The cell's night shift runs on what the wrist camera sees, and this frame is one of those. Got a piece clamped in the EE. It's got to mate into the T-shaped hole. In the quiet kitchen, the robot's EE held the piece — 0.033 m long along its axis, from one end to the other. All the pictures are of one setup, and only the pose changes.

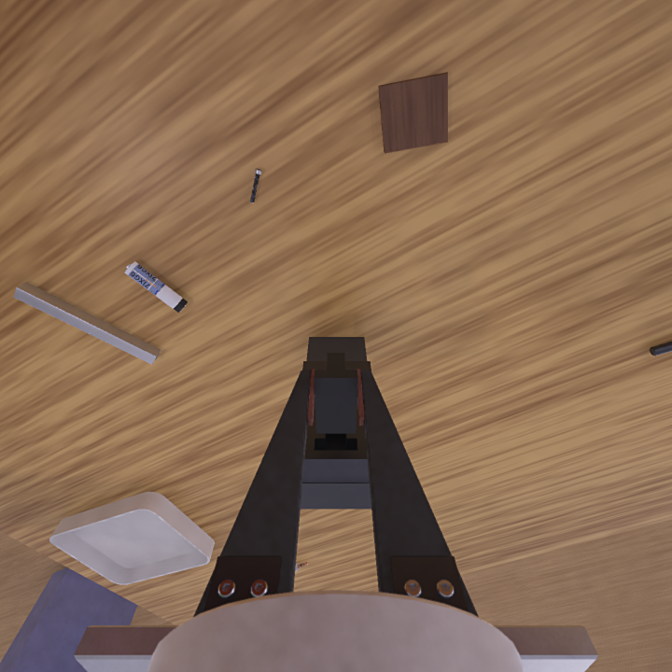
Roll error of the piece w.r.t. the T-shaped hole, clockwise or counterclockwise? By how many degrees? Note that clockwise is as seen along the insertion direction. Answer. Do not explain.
0 deg
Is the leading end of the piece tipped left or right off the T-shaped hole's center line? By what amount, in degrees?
0 deg
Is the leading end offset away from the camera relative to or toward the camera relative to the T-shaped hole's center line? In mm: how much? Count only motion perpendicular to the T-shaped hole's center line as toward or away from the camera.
0.0 mm
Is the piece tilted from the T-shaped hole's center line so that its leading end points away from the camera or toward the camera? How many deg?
0 deg
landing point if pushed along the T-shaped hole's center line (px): (336, 433)

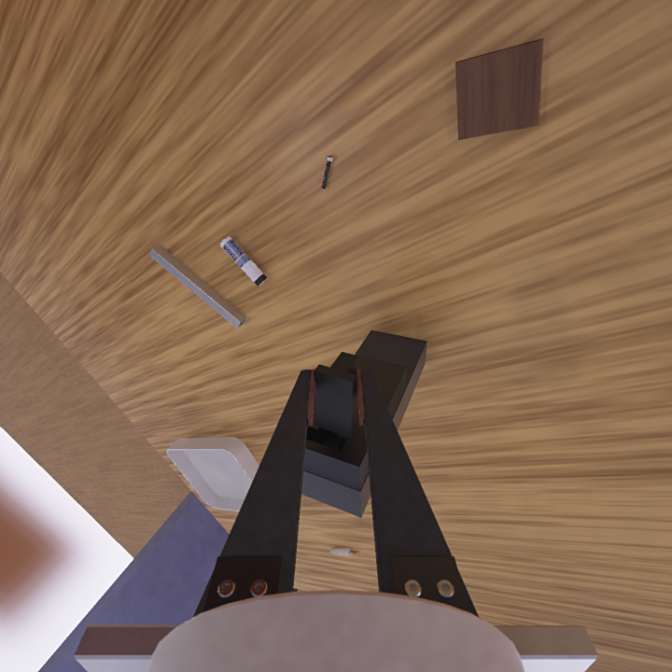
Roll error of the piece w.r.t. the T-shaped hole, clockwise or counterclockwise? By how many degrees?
clockwise, 1 deg
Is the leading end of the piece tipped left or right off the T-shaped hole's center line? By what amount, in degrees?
left, 3 deg
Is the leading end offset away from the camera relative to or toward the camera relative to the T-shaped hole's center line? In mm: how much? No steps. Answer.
away, 0.3 mm
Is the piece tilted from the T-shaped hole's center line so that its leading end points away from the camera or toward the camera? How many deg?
toward, 1 deg
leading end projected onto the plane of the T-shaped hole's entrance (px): (341, 427)

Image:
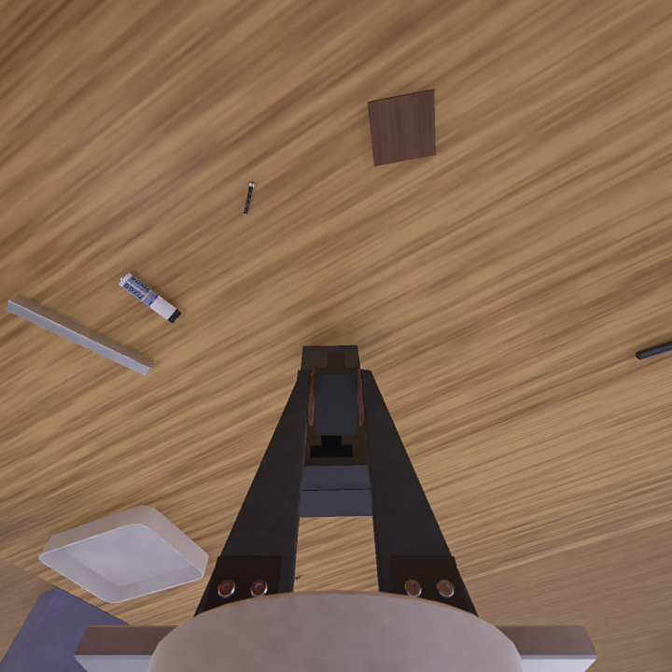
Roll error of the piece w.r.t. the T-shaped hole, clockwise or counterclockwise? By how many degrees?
clockwise, 1 deg
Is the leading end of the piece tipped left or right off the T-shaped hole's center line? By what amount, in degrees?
0 deg
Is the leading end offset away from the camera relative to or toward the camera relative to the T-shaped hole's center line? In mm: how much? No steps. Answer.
toward, 2.1 mm
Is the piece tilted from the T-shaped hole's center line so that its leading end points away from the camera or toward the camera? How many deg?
toward, 4 deg
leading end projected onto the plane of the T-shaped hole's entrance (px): (335, 444)
